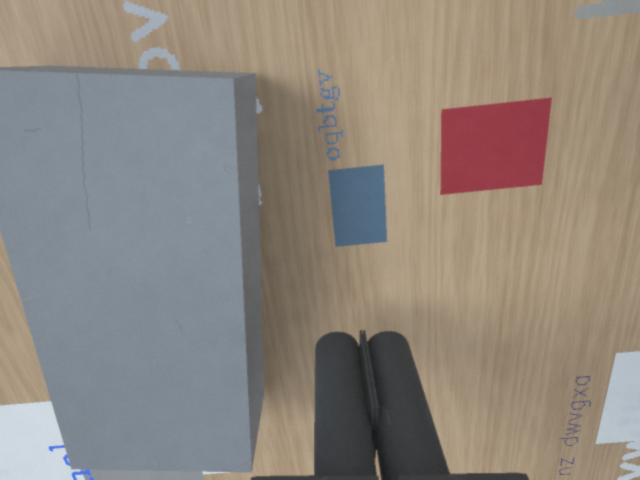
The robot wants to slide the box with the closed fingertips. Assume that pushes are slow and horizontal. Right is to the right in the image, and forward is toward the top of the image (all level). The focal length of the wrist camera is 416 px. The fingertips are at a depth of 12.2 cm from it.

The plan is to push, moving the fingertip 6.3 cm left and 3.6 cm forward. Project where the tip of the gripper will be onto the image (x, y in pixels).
[121, 247]

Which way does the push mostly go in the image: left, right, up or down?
left

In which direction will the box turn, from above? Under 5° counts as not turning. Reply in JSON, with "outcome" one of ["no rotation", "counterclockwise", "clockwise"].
{"outcome": "counterclockwise"}

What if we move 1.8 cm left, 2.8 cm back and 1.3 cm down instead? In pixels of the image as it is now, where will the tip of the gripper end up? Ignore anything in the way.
[301, 398]
